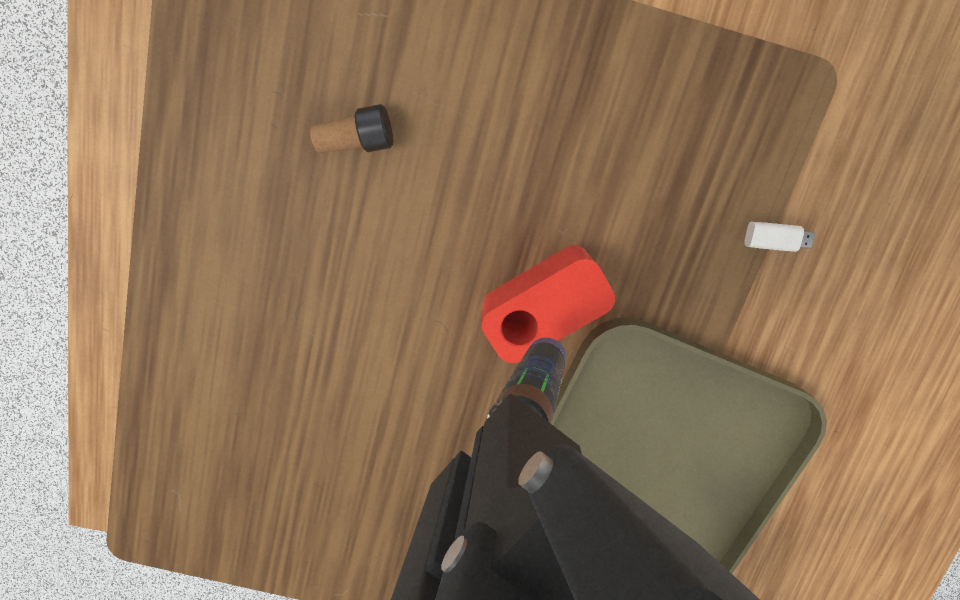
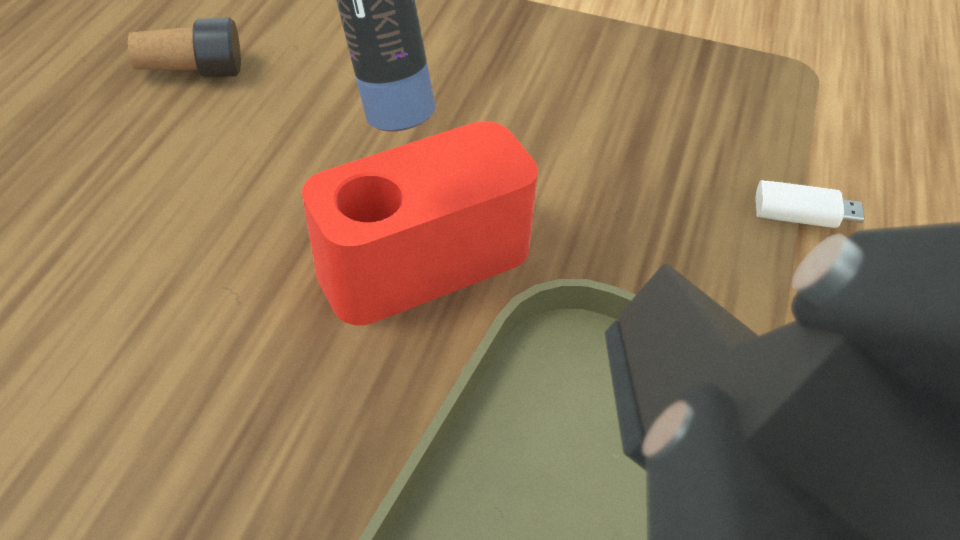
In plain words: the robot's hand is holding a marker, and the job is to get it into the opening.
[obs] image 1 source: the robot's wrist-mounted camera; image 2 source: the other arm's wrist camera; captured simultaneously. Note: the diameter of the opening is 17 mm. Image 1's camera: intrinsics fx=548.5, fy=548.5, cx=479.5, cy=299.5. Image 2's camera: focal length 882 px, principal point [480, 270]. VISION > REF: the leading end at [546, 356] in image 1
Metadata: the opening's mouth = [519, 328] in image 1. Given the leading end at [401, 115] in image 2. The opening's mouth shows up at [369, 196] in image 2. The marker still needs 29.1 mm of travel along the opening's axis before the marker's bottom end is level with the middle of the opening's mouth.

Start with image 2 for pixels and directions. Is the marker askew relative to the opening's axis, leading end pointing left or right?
Right

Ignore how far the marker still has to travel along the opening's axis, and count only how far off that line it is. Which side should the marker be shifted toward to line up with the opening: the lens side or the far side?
the far side

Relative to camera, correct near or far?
Far

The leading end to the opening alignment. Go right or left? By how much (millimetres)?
Left, 9 mm

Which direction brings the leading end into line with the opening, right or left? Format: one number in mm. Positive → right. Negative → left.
-9

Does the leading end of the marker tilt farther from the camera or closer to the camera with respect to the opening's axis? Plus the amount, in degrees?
Closer, 13°

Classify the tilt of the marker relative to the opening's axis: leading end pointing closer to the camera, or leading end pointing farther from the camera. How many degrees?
Closer, 13°

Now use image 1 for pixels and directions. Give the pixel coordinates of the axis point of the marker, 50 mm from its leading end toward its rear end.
[533, 387]

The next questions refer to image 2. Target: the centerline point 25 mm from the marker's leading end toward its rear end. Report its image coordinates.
[378, 12]

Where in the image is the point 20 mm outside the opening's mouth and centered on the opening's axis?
[364, 137]

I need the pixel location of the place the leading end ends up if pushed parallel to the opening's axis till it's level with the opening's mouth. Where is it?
[405, 204]

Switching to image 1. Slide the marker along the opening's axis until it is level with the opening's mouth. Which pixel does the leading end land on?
[540, 332]
